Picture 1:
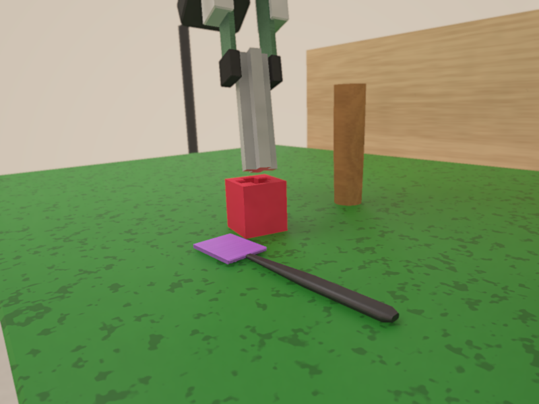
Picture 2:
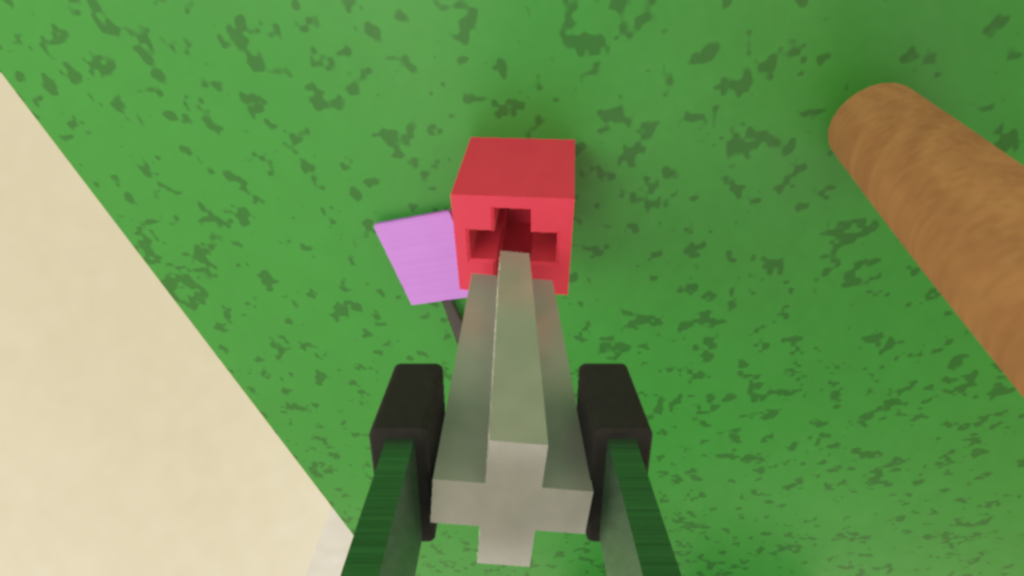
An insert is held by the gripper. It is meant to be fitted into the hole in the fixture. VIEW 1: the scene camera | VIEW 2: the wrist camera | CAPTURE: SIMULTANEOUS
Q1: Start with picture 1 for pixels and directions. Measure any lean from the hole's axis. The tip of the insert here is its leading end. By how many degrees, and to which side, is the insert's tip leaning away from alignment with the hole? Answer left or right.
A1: 3 degrees, right

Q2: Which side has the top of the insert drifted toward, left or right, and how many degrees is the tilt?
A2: Left, 3°

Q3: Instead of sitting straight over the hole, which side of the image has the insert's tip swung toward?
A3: Right

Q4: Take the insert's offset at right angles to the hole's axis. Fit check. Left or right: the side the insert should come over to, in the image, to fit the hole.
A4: Left

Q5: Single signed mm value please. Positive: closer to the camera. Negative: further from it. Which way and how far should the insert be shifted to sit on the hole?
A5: -8.1

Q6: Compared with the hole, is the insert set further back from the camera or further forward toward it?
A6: Further forward

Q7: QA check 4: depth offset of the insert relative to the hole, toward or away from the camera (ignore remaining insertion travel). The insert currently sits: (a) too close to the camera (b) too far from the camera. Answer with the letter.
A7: a

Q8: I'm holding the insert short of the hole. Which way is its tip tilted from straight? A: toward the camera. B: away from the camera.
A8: A

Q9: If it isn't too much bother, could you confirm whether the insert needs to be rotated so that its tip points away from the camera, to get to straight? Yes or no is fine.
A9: Yes

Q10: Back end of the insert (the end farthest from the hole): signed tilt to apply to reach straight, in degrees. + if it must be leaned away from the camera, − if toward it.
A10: -18°
